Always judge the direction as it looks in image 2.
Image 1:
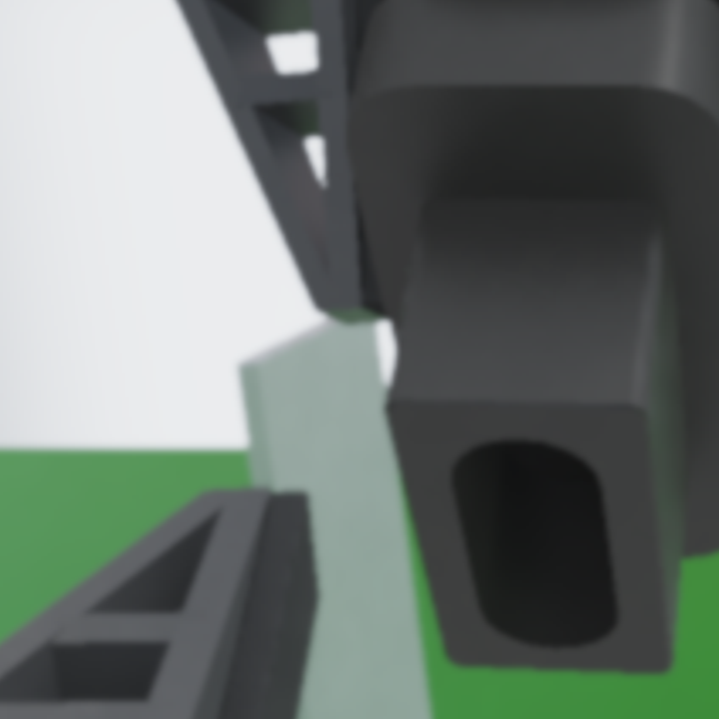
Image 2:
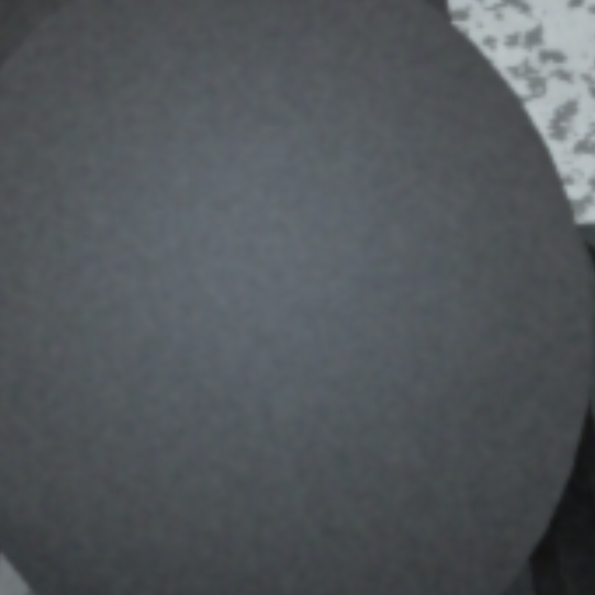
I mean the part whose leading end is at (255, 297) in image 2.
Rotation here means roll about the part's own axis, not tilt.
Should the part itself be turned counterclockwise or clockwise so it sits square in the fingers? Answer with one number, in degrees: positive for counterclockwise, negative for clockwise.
-7
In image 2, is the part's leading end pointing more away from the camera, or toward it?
Away
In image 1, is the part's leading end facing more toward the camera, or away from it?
Toward
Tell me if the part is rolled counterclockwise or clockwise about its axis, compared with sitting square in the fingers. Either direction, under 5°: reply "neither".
Counterclockwise
